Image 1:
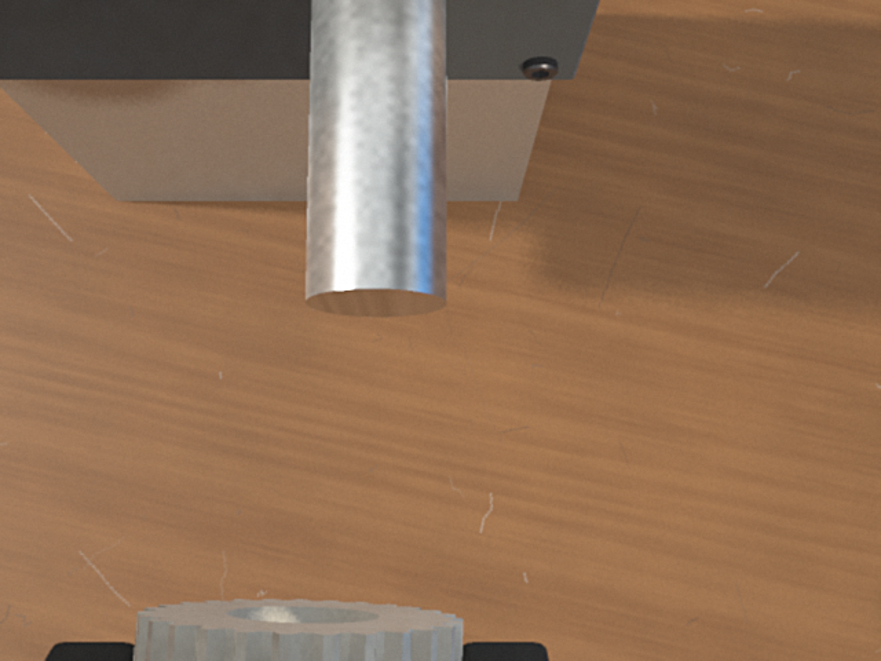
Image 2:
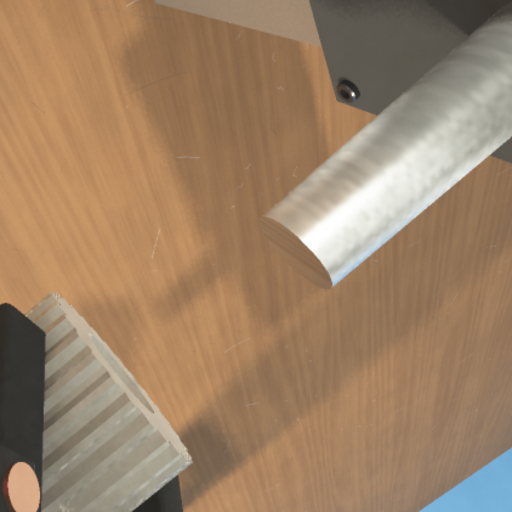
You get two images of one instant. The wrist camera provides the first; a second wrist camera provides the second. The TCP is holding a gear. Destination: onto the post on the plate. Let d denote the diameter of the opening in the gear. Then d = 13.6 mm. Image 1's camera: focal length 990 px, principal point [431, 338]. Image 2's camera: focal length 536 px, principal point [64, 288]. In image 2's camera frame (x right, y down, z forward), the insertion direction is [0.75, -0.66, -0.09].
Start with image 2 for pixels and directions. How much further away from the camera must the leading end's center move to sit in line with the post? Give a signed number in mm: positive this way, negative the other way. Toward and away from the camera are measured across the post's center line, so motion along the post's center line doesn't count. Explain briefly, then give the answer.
Image 2: leading end at [121, 372], post at [293, 252]
Image 1: leading end at [303, 614], post at [376, 303]
Let g be the gap along the axis, d the offset away from image 2's camera, and s the offset downward in image 2
s ≈ -2.9 mm
In image 2 it looks 26.1 mm out along the axis: 0.97 g + 0.25 d = 26.1
In image 1 it looks -6.2 mm across the axis (right is positive): 0.83 d + 0.56 s = -6.2
Solving: g = 28.3 mm, d = -5.5 mm
So: +5.5

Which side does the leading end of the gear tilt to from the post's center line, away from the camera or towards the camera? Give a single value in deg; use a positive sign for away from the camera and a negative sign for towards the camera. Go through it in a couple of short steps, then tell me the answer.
Leading end at [121, 372]
10 mm back along its center line: [64, 419]
If it were straight, that would be at [65, 420]
The difference has a component of 0.5 px towards the camera
At about 1.8 px/mm, that's 0.5 / 1.8 = 0.3 mm
Its back end leans asin(0.3 / 10) = 2° that way, so its leading end points away from the camera
So: +2

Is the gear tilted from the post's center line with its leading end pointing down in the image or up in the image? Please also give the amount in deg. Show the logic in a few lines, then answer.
Leading end at [121, 372]
10 mm back along its center line: [64, 419]
If it were straight, that would be at [65, 420]
The difference has a component of 1.5 px up in the image
At about 7.53 px/mm, that's 1.5 / 7.53 = 0.2 mm
Its back end leans asin(0.2 / 10) = 1° that way, so its leading end points down in the image
So: Down, 1°
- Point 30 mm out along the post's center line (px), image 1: [373, 630]
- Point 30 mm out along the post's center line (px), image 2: [130, 393]
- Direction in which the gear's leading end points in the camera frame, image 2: [0.76, -0.64, -0.06]
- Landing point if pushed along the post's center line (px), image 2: [286, 229]
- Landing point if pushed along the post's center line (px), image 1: [310, 301]

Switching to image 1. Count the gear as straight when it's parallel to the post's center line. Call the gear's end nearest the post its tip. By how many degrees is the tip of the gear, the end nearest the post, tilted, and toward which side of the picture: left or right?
2° to the right

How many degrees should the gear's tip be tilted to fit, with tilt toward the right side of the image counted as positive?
-2°
